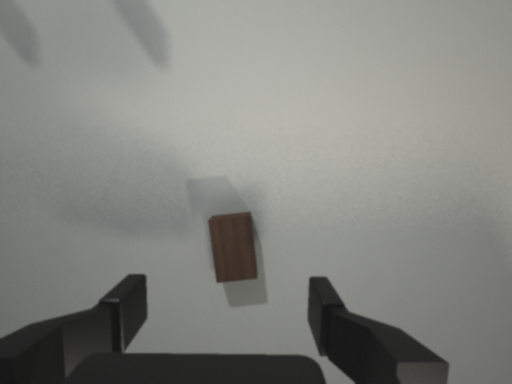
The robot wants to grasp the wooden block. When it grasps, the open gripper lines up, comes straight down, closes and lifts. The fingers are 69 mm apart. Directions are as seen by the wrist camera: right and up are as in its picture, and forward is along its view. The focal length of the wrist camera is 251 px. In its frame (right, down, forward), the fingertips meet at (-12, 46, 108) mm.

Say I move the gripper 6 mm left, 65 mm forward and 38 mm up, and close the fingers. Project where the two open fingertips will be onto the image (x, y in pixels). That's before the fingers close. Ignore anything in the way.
(179, 202) and (279, 204)

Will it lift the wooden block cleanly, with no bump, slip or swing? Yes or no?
No

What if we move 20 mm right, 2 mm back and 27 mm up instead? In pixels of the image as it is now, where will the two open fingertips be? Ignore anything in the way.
(192, 235) and (356, 238)

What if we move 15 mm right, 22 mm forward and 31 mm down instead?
(194, 338) and (327, 340)

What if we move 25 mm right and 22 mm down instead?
(204, 347) and (364, 348)
